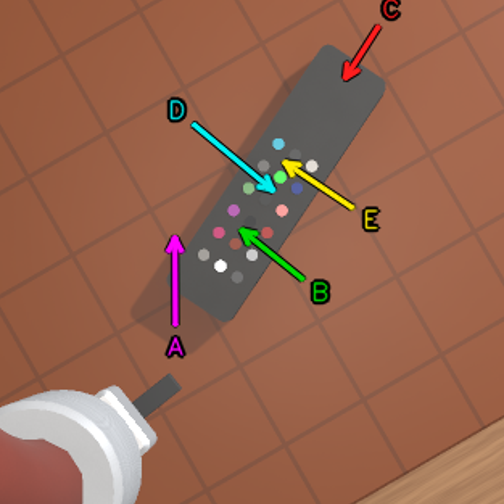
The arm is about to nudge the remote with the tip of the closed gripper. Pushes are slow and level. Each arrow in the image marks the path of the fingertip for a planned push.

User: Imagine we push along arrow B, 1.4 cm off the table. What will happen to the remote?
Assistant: It slides, and turns clockwise by about 20° (seen from above).
